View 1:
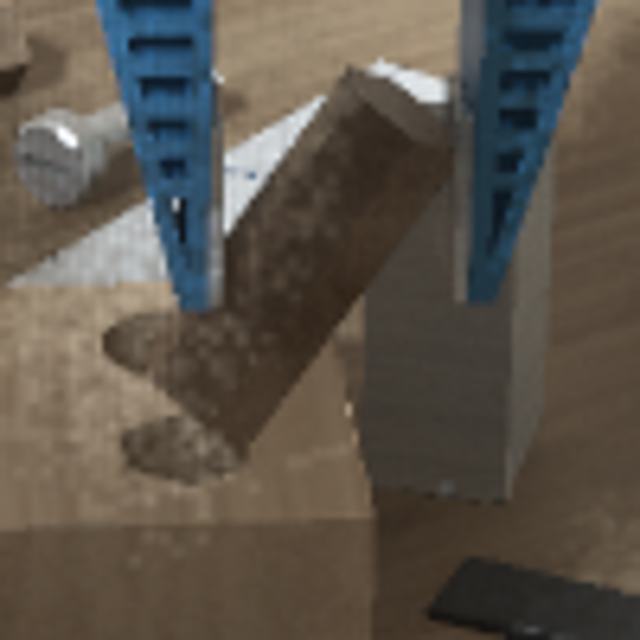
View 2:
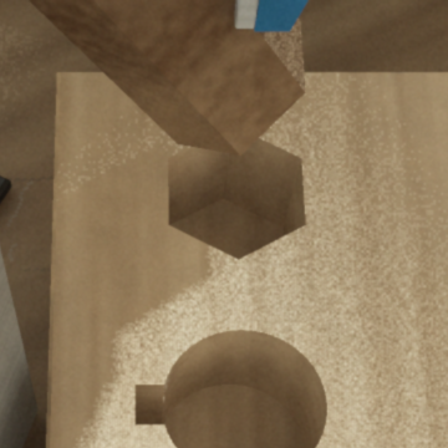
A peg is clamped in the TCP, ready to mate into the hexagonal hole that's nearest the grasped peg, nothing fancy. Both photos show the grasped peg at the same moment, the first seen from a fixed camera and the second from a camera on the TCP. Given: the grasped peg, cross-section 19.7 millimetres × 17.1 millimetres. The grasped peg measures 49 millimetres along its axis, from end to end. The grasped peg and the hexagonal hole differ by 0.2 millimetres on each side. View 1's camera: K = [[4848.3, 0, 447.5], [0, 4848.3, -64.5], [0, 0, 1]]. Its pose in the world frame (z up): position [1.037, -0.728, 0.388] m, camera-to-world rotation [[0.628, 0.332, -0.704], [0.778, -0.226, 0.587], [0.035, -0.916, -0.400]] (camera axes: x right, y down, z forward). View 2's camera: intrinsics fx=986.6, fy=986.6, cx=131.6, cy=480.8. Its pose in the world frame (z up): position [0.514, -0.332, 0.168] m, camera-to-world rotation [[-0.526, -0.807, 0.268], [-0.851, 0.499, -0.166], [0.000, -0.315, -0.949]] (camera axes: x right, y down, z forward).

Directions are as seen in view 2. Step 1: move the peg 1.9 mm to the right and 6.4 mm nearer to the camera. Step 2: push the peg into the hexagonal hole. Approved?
Not yet. Swing the peg's top 33° to the right and 9° further from the camera, pivoting on its tip. Then make that move, and guide it straight in.
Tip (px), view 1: (198, 394)
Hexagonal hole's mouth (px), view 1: (187, 448)
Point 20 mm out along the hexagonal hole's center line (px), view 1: (189, 318)
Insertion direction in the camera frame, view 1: [-0.04, 0.92, 0.40]
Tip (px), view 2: (237, 84)
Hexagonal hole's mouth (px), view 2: (236, 191)
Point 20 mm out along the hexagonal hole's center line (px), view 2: (254, 83)
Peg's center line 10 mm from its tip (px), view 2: (195, 35)
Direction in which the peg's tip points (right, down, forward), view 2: [0.55, 0.22, 0.80]
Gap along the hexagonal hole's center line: 12.1 mm
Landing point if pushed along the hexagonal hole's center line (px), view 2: (228, 147)
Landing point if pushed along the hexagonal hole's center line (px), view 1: (197, 472)
